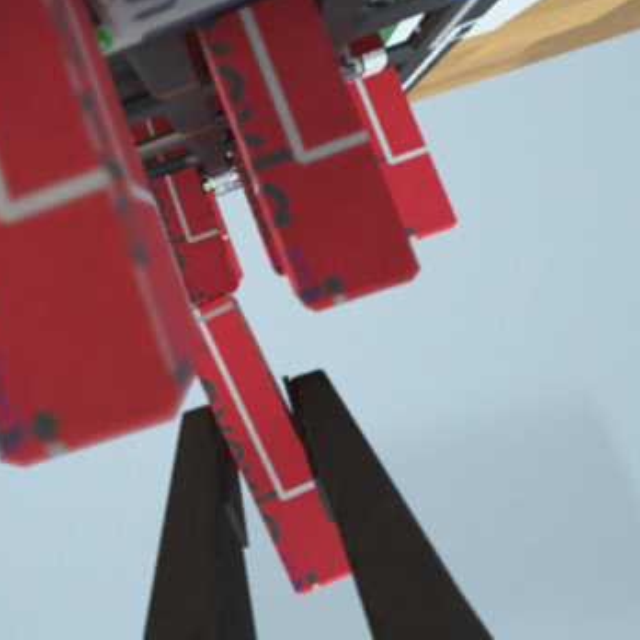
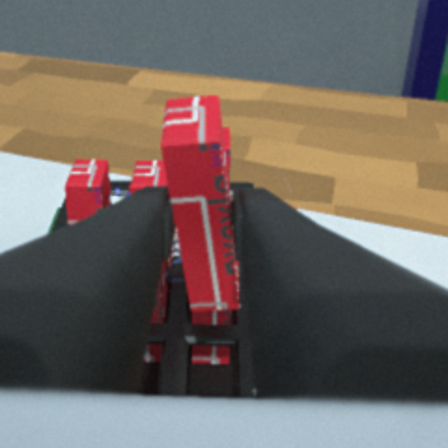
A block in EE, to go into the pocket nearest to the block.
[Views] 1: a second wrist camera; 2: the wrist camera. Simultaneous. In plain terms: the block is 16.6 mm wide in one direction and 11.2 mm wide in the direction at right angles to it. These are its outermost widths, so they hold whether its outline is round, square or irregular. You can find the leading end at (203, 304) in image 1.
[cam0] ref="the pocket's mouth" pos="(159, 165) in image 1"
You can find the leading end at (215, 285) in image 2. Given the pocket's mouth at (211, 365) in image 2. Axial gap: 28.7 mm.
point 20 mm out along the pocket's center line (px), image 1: (192, 259)
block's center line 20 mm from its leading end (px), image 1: (251, 404)
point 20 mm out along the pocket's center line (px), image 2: (212, 309)
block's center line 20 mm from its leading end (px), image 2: (206, 224)
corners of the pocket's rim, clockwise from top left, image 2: (188, 339), (234, 340), (236, 394), (185, 392)
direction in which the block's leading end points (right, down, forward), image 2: [0.13, 0.80, 0.59]
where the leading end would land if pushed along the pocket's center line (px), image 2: (213, 368)
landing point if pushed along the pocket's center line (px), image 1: (155, 165)
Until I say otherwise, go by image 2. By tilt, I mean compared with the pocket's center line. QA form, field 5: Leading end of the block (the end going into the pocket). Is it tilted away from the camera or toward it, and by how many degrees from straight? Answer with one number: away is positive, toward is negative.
7°
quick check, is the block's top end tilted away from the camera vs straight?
no
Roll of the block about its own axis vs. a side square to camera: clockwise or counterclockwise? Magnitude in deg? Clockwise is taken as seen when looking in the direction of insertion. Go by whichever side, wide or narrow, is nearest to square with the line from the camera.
clockwise, 6 degrees
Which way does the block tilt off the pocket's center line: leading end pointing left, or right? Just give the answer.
right
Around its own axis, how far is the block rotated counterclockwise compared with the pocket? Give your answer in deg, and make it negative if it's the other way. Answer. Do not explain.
0
